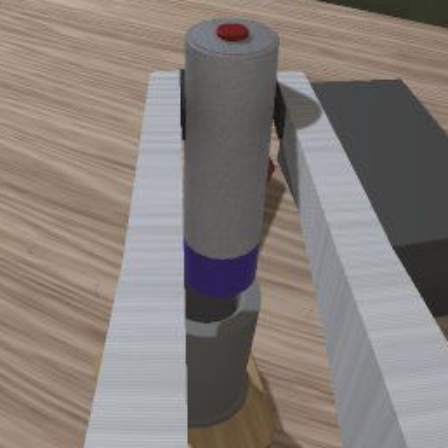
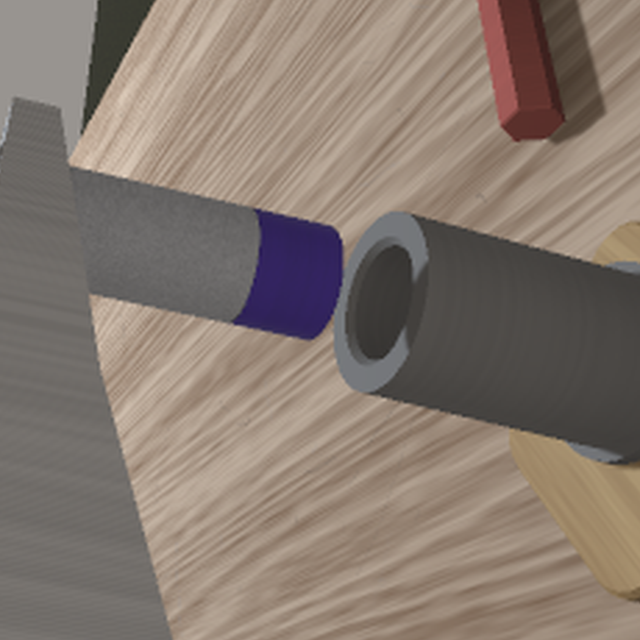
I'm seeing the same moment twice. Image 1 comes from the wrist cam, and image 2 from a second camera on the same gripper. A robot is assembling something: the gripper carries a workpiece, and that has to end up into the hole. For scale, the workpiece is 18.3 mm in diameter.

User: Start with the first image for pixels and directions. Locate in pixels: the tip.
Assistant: [219, 271]
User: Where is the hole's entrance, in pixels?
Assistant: [205, 293]
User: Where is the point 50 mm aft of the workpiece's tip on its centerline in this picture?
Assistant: [229, 101]
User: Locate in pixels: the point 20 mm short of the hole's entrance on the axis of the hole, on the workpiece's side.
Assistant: [211, 240]
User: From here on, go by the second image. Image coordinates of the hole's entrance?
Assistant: [377, 300]
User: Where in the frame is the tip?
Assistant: [319, 283]
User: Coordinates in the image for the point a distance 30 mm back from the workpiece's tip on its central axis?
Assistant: [135, 242]
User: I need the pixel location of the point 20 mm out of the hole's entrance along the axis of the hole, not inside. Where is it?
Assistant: [262, 271]
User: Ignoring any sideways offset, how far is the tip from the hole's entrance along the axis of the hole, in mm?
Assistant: 12.0 mm
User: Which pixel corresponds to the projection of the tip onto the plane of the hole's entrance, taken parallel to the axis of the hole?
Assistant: [389, 300]
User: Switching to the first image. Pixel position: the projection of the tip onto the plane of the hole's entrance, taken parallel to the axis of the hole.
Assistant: [215, 301]
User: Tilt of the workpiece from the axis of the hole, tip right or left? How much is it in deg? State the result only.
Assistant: right, 2°
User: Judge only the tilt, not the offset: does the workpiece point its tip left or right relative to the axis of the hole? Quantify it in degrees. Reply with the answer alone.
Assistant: right, 2°
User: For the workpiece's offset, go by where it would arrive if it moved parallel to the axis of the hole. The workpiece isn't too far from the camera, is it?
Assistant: No, it isn't.
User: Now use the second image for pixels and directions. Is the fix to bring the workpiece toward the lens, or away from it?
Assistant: Away from the lens, 3.8 mm.
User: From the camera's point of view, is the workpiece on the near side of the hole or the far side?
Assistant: The near side.
